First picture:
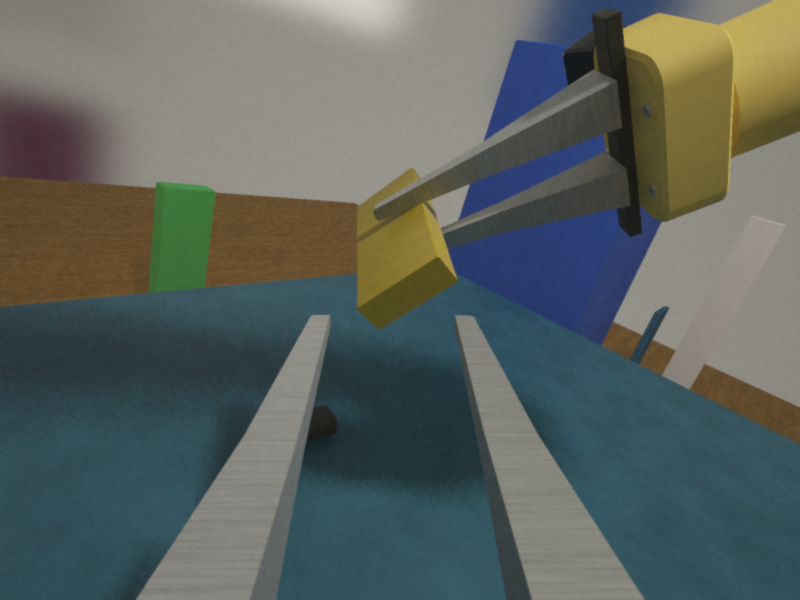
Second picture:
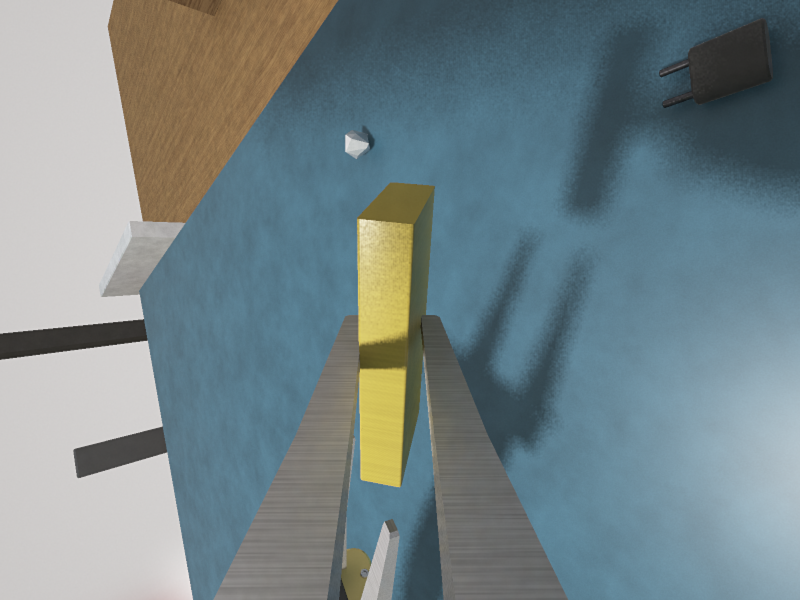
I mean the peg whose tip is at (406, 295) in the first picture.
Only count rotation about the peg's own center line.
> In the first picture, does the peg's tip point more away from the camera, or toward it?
Toward

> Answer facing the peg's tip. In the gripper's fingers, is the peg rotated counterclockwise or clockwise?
Counterclockwise
